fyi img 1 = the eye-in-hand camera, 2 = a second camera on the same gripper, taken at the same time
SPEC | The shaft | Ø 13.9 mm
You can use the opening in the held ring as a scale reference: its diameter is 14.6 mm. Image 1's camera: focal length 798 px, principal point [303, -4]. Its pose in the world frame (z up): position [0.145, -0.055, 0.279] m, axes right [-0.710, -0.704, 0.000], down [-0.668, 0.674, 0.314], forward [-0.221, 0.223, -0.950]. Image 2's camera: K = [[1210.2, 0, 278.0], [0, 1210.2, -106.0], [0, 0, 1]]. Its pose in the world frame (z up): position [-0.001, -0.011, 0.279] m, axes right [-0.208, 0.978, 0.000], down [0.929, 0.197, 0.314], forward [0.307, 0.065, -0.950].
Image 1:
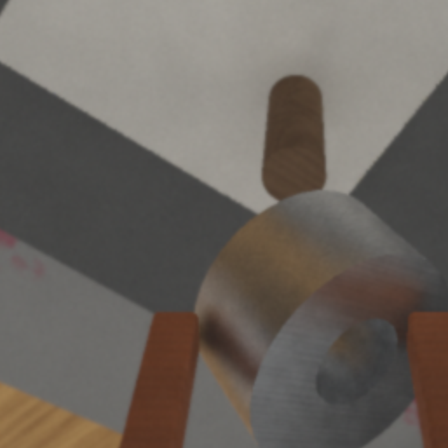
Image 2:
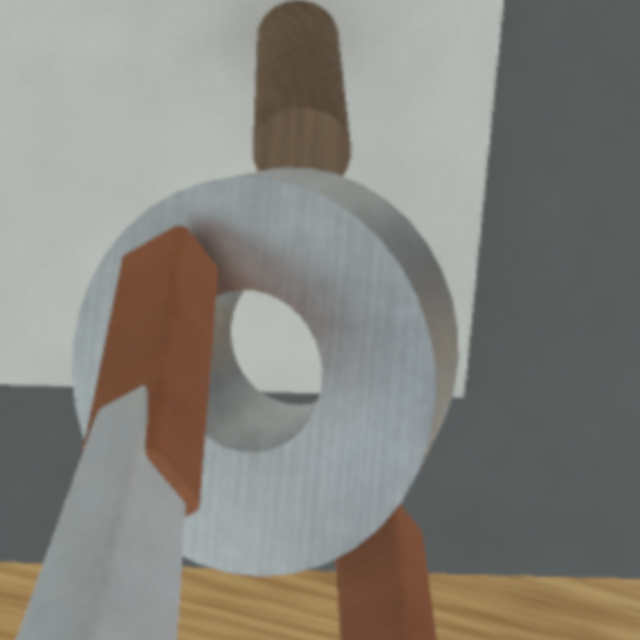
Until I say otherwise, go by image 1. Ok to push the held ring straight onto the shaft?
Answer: Not yet. Tilt the held ring's rear end 31° to the left, pivoting on its leading end. Move the held ring 1.6 mm further from the camera. Then push it straight on.
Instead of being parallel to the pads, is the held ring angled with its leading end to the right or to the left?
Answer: left
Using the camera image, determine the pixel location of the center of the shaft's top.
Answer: [293, 176]
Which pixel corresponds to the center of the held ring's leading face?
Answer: [292, 286]
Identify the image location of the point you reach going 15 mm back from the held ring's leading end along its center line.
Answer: [342, 344]
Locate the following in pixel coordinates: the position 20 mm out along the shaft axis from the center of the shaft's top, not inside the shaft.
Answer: [292, 232]
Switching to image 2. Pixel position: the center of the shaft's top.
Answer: [301, 152]
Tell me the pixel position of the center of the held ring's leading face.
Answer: [295, 334]
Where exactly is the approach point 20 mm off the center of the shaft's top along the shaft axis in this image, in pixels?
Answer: [304, 235]
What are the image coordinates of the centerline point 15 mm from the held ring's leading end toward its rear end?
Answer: [258, 362]
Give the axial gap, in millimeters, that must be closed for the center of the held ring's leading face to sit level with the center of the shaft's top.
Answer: 37.6 mm
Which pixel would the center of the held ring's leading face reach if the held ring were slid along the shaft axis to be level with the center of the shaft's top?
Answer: [291, 157]
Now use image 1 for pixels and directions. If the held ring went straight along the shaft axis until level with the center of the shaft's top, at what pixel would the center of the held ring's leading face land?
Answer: [294, 169]
